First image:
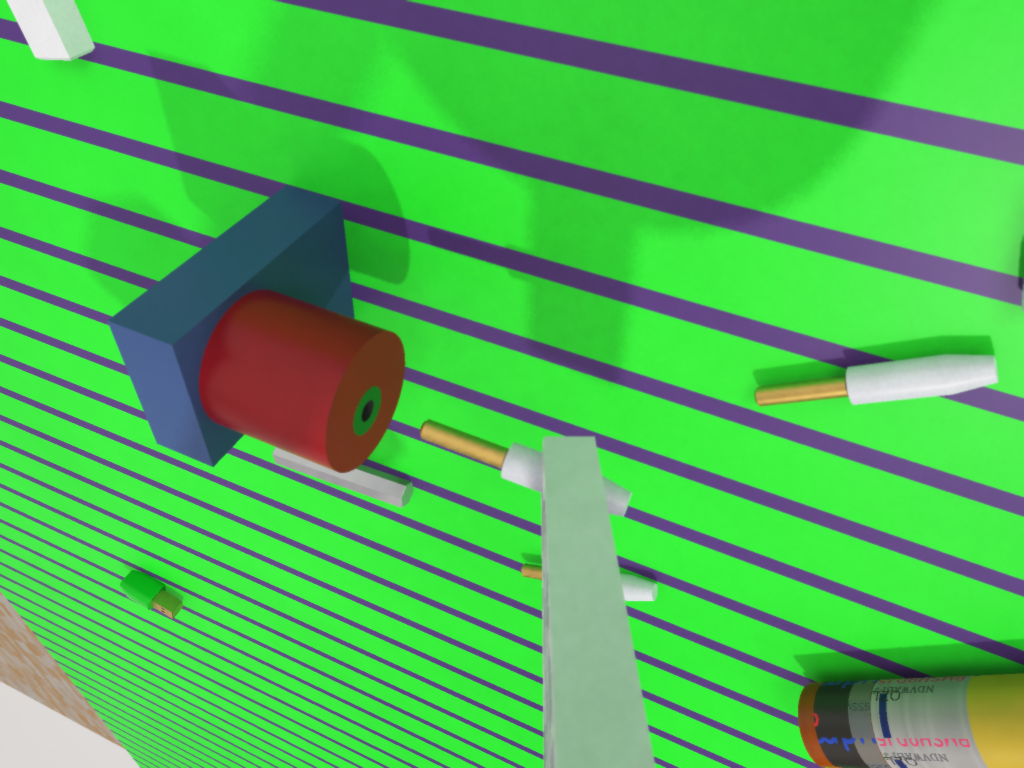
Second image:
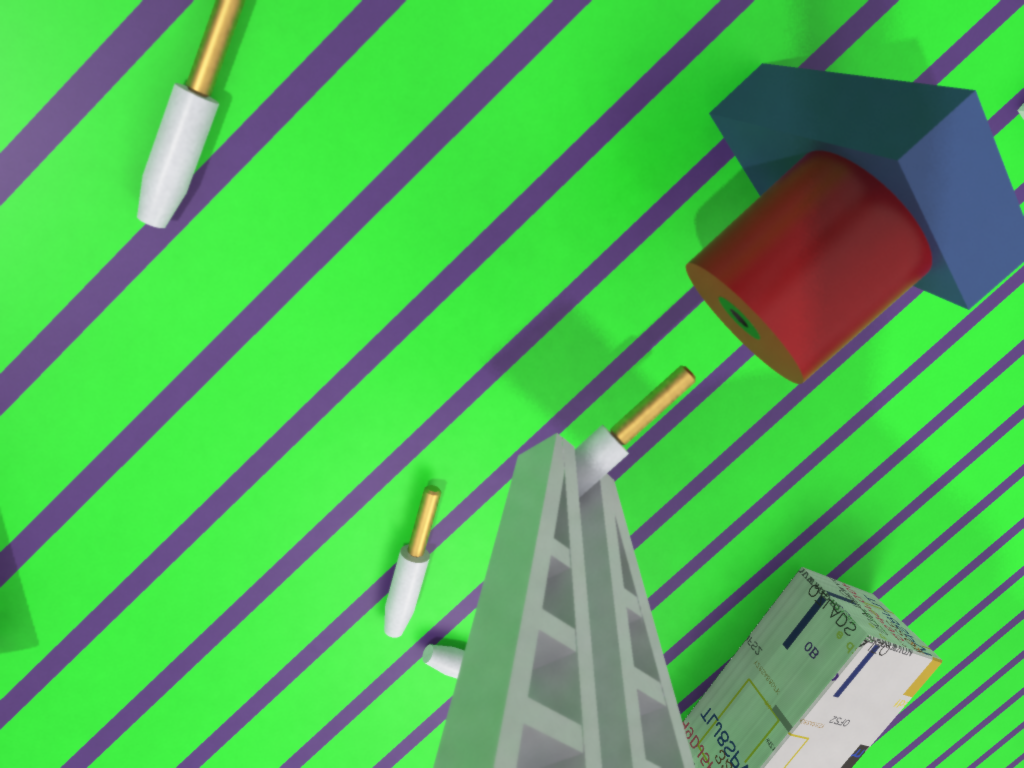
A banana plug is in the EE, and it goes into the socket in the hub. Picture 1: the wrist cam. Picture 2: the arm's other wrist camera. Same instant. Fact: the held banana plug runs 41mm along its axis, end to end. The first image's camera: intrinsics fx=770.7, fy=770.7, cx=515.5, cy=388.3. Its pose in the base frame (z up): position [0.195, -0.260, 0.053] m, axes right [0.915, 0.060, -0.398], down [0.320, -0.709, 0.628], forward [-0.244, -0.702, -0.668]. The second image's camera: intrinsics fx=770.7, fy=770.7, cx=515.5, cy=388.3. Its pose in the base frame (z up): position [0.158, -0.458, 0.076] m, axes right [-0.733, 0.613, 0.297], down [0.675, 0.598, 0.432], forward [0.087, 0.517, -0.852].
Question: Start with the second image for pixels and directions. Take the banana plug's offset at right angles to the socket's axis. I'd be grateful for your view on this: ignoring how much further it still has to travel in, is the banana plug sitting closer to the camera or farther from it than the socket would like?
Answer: farther
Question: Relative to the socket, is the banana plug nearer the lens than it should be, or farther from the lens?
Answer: Farther
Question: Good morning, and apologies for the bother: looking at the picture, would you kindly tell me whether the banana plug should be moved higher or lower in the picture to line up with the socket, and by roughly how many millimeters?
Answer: Higher, by 1.2 mm
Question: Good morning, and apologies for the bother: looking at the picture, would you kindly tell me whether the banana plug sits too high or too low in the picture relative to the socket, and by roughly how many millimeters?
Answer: Too low, by 1.2 mm
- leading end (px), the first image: (423, 427)
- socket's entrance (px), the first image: (367, 410)
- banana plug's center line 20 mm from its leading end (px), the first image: (518, 463)
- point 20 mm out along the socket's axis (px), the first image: (458, 445)
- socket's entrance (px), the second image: (739, 318)
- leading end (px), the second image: (690, 371)
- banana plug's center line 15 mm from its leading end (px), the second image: (627, 427)
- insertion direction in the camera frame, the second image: [0.73, -0.68, -0.09]
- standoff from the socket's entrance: 12.6 mm
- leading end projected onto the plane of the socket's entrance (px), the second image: (743, 323)
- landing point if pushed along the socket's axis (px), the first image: (366, 406)
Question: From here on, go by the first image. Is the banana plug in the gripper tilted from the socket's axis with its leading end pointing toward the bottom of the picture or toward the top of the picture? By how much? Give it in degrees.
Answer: 0°
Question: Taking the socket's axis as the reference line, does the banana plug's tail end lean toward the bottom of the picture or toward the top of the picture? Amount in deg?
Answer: 0°
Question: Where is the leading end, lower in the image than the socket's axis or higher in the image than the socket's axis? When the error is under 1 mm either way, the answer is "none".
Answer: none
